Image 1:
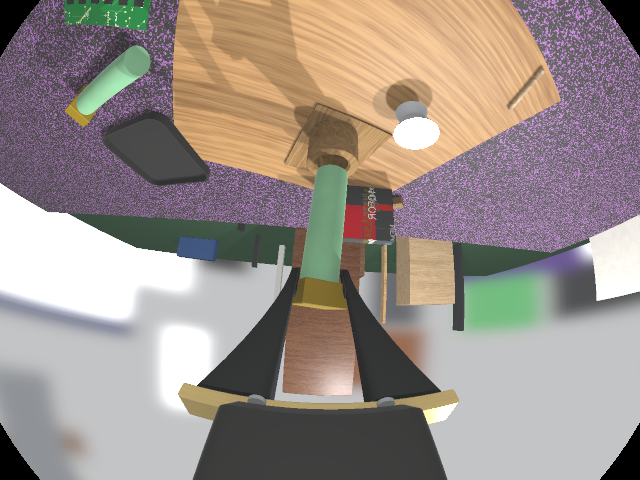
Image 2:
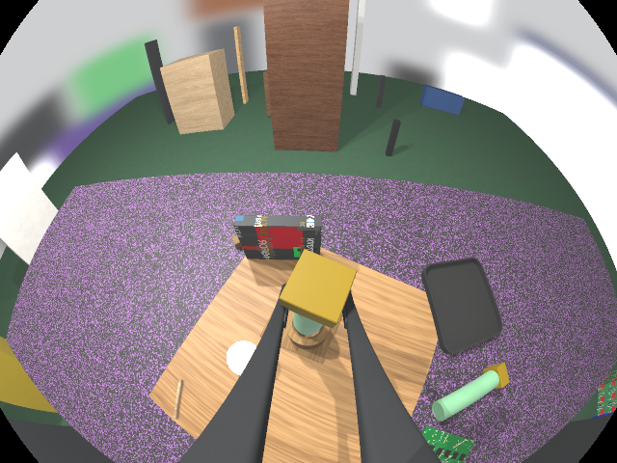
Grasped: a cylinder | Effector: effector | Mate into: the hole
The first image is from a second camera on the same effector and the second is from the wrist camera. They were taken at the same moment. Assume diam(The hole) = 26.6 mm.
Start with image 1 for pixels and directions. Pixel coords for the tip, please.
[332, 174]
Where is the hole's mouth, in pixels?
[332, 165]
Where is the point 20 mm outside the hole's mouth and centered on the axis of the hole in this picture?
[331, 185]
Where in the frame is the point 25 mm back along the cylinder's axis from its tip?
[328, 200]
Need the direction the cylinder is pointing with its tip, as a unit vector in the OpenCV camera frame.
[0.12, -0.93, 0.34]
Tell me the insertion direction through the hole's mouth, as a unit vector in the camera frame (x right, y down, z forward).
[0.07, -0.95, 0.29]
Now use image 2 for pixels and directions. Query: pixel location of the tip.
[307, 321]
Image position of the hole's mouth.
[307, 323]
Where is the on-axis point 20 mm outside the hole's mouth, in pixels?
[307, 318]
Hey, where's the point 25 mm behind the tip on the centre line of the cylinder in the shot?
[309, 316]
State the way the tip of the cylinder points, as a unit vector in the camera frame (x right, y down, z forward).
[-0.06, 0.55, 0.83]
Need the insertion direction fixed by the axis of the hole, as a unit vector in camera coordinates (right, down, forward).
[-0.01, 0.60, 0.80]
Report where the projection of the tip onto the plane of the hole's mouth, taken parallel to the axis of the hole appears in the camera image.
[307, 323]
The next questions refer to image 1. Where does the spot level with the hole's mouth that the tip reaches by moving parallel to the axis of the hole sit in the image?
[332, 165]
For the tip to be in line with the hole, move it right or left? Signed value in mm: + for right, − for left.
-0.1
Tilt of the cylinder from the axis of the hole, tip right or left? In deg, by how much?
3 deg right
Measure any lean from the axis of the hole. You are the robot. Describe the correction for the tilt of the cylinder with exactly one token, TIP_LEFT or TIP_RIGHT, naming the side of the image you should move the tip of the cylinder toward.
TIP_LEFT
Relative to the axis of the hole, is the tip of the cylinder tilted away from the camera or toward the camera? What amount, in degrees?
3 deg away
